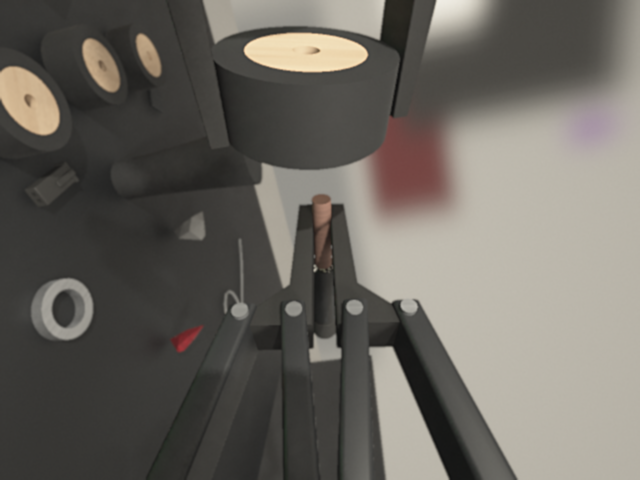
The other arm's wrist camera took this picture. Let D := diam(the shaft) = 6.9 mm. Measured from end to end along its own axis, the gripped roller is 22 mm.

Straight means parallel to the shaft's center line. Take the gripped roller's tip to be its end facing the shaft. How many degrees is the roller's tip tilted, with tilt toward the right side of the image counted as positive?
-3.5°
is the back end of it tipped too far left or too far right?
right
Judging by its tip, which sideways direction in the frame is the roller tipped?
Left
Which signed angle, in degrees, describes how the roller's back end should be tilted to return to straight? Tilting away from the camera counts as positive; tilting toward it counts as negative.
+4.6°
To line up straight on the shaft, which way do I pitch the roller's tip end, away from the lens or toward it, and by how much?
Toward the lens, 4.6°
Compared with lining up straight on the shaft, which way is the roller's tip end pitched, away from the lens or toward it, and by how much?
Away from the lens, 4.6°
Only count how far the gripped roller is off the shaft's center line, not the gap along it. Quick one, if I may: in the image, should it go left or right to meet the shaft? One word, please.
right
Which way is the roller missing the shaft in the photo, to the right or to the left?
It's missing it to the left.
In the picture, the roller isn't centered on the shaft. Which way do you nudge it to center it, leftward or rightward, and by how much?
Rightward, 4.3 mm
